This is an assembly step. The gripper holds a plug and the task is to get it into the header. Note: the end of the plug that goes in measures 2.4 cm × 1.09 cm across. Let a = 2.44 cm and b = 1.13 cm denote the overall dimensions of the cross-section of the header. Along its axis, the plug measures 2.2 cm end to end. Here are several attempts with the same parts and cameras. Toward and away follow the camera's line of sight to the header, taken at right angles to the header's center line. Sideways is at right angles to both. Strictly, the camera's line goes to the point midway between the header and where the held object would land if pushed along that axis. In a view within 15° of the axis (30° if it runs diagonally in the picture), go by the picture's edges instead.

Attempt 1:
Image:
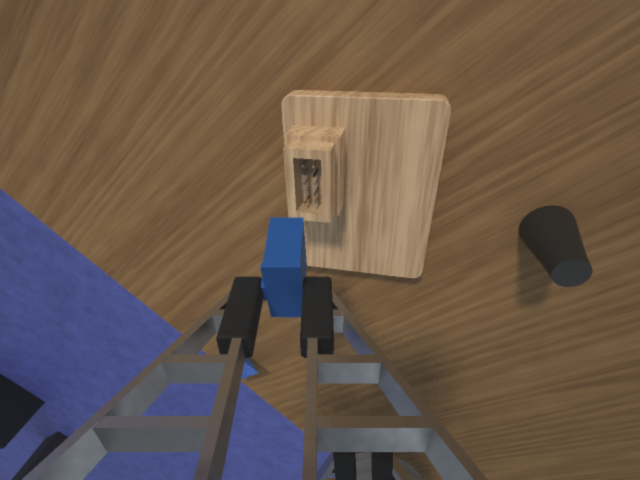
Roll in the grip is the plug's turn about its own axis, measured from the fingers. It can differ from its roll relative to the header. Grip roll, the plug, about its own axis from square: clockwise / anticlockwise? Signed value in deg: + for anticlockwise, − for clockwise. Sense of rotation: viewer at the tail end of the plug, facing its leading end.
+1

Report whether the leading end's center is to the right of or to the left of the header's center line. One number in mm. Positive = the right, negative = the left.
+3.4

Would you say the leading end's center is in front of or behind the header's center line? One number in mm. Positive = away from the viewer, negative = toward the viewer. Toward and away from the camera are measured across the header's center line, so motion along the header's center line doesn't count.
+5.9

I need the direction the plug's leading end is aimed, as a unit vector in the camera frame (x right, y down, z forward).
[0.02, -0.71, 0.70]

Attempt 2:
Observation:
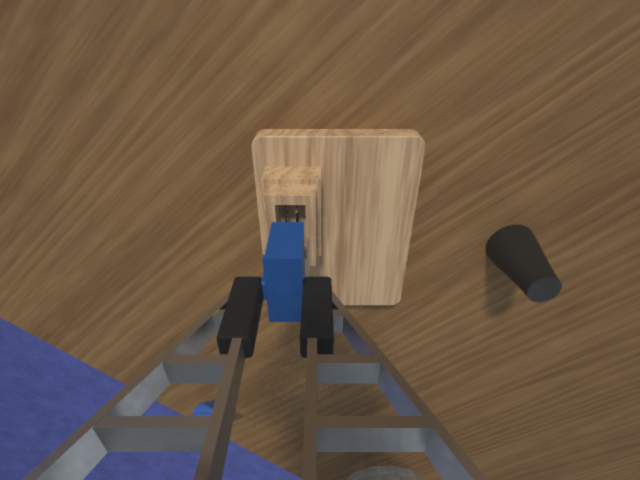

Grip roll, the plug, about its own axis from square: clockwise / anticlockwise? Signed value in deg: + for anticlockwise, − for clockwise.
0

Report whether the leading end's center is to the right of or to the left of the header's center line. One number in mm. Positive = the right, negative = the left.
0.0

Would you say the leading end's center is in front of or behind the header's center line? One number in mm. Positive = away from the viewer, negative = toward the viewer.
0.0

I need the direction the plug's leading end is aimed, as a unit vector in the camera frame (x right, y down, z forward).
[0.00, -0.55, 0.83]

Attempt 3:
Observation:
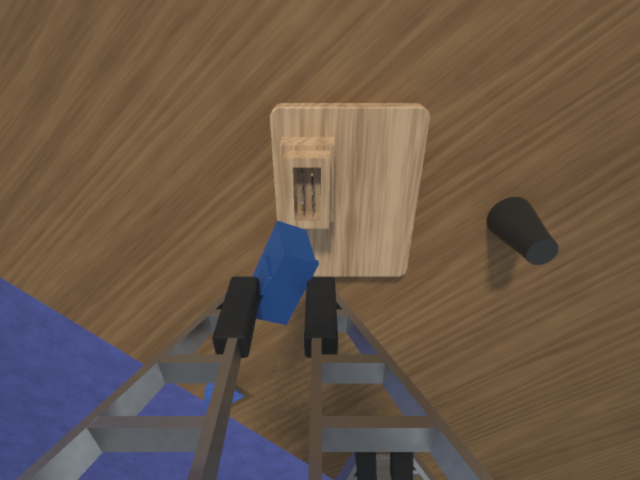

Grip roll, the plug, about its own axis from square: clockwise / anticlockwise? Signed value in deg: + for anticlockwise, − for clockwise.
-25

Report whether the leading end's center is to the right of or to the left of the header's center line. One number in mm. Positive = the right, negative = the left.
-8.1

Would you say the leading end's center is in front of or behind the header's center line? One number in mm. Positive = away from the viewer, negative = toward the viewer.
+10.0

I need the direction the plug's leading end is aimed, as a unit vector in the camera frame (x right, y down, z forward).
[-0.19, -0.51, 0.84]

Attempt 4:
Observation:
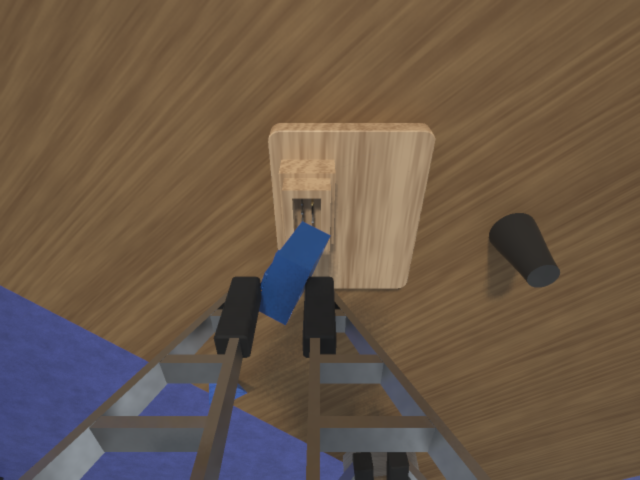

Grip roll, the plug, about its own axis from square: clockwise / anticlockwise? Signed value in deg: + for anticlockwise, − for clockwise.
-21

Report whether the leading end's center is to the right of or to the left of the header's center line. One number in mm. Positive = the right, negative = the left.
-0.1

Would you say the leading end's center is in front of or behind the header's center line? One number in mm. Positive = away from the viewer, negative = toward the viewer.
-2.4

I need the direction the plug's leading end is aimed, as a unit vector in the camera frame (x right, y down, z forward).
[0.31, -0.49, 0.81]

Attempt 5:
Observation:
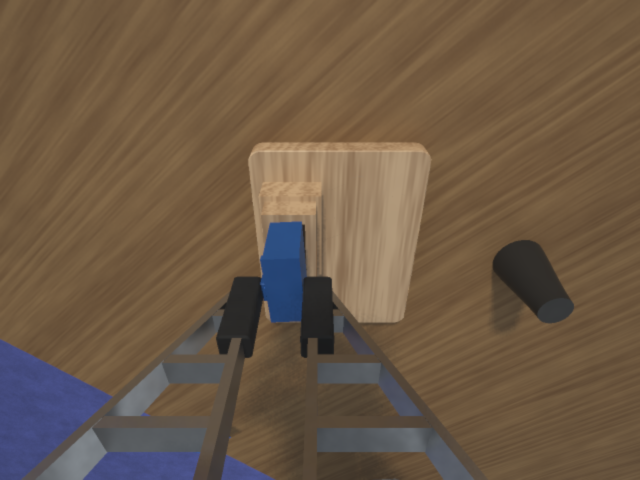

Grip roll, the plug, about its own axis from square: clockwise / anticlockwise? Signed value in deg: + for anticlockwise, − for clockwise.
+3

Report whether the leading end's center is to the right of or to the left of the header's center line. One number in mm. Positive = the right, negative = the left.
-0.5

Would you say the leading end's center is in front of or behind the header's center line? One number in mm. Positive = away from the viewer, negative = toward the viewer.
-2.2

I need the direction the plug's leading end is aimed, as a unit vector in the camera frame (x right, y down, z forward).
[0.00, -0.55, 0.83]
